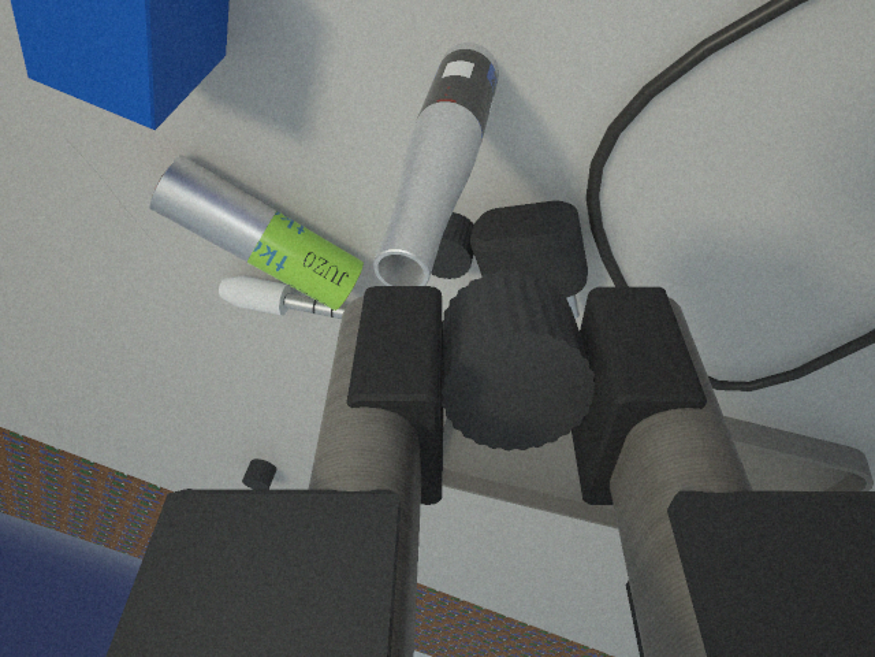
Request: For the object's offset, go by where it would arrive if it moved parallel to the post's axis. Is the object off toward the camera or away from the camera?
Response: toward the camera
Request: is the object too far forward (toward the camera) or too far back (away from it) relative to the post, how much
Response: too far forward, 18.5 mm
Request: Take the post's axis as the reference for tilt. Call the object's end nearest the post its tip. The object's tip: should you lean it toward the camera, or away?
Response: toward
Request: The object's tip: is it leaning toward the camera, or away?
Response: away
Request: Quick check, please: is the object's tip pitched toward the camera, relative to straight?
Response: No
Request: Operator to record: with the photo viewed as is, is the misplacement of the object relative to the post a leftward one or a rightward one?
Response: Rightward
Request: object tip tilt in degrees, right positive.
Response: -8
